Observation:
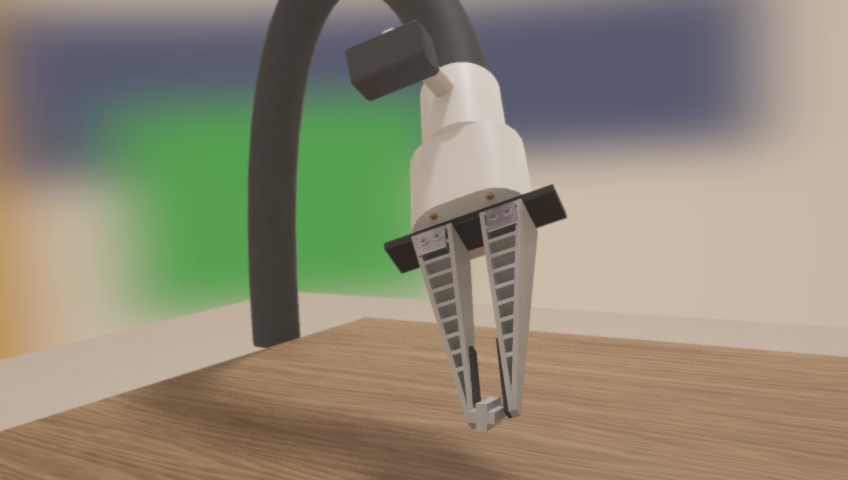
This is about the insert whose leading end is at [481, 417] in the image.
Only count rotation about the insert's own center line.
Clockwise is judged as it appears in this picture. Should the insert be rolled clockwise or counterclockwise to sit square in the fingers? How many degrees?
17° counterclockwise
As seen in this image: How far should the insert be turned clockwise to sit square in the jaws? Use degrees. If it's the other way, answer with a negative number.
-17
